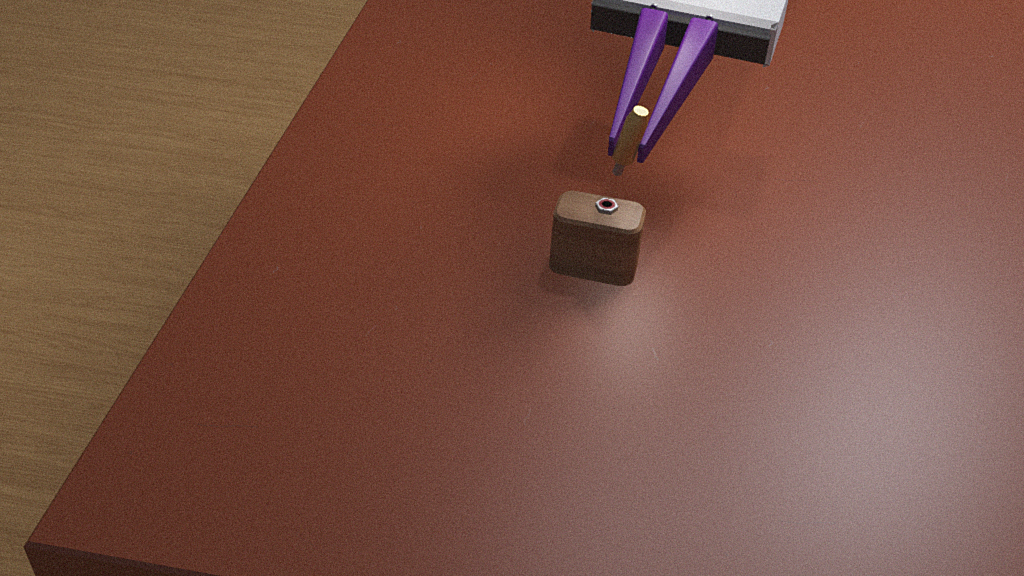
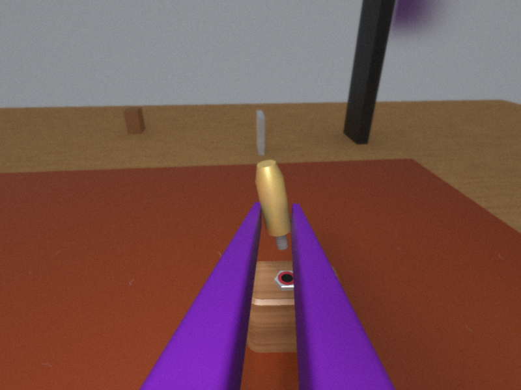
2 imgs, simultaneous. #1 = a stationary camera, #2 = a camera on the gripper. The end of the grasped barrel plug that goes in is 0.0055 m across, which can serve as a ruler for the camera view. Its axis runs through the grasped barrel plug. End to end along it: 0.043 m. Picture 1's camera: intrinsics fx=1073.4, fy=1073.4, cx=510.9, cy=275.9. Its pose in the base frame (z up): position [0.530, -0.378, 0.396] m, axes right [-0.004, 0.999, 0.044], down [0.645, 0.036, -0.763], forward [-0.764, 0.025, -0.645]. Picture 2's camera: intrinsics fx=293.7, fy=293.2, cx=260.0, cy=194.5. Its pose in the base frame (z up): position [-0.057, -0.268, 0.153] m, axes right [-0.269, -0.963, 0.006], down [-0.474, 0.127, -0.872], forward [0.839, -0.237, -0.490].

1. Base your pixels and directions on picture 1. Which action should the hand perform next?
Swing the grasped barrel plug's rear end 11° to the left and 3° away from the viewer, pivoting on its tip. Move the grasped barrel plug 3 mm to the left. Then push it straight in.
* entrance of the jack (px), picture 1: (607, 204)
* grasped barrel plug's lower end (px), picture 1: (616, 173)
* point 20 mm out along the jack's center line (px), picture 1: (610, 174)
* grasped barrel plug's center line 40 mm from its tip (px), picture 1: (639, 116)
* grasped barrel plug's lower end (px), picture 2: (282, 247)
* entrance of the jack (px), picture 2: (287, 278)
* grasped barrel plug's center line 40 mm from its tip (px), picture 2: (267, 171)
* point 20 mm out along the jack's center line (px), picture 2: (289, 247)
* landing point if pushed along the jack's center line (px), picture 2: (281, 279)
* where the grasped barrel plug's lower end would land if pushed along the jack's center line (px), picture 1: (612, 204)
